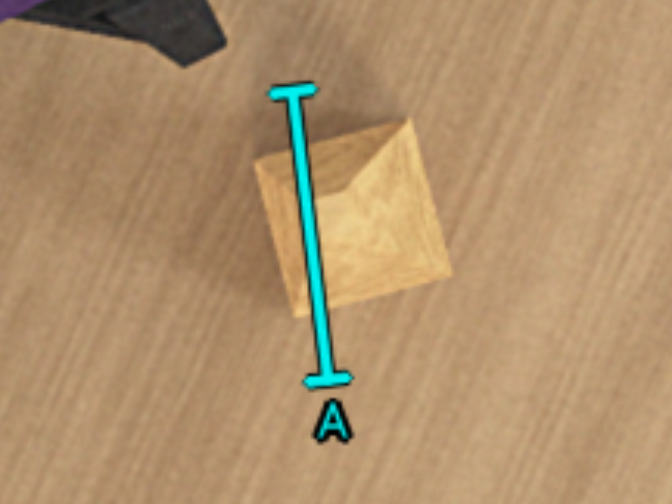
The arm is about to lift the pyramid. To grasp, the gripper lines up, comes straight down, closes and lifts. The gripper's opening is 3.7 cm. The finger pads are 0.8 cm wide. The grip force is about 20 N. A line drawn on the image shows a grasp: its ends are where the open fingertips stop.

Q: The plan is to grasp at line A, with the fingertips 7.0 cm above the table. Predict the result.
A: The fingers miss it, and close on air.
